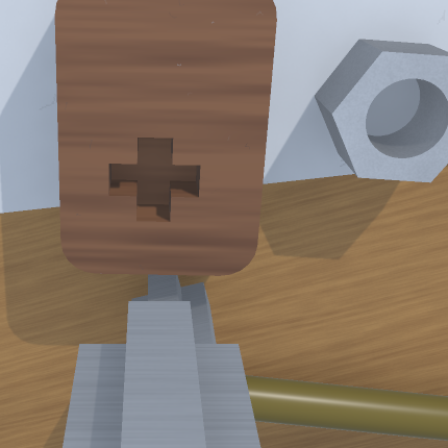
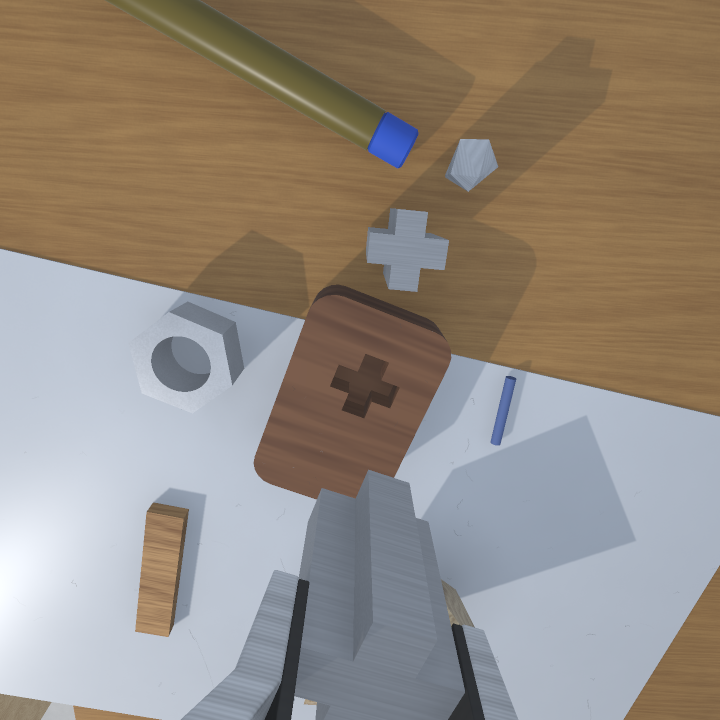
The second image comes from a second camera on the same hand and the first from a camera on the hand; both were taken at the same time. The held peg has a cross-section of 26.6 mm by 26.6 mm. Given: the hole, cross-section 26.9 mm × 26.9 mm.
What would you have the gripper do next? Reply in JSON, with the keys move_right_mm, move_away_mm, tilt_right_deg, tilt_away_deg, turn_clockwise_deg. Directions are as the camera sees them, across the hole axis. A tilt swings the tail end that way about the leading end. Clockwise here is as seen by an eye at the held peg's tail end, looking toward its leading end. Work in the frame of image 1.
{"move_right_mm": 0.0, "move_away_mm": 0.1, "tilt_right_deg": 0, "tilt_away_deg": 0, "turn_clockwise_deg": 1}
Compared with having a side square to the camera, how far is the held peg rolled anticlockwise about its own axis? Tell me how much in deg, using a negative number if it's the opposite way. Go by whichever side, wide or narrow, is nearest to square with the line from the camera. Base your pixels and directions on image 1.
-1
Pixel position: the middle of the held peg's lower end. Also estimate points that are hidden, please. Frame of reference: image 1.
(158, 368)
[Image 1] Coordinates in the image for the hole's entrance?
(154, 180)
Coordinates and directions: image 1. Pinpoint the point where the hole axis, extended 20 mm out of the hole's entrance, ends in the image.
(155, 210)
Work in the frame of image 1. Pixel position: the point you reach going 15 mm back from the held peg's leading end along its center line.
(160, 438)
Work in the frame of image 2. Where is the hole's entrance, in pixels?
(364, 386)
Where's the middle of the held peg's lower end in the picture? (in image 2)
(368, 521)
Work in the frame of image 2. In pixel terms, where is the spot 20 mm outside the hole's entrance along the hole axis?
(365, 408)
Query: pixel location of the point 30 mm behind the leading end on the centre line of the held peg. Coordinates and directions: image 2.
(371, 641)
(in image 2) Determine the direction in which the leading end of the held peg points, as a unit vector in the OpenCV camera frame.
[0.00, -0.31, 0.95]
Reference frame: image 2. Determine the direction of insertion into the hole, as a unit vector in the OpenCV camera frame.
[0.00, -0.31, 0.95]
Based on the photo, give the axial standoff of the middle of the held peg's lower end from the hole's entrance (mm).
81.0 mm
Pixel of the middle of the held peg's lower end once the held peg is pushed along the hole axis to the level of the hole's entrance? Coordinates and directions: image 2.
(364, 387)
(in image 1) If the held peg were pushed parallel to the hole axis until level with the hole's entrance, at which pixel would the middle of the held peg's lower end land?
(154, 180)
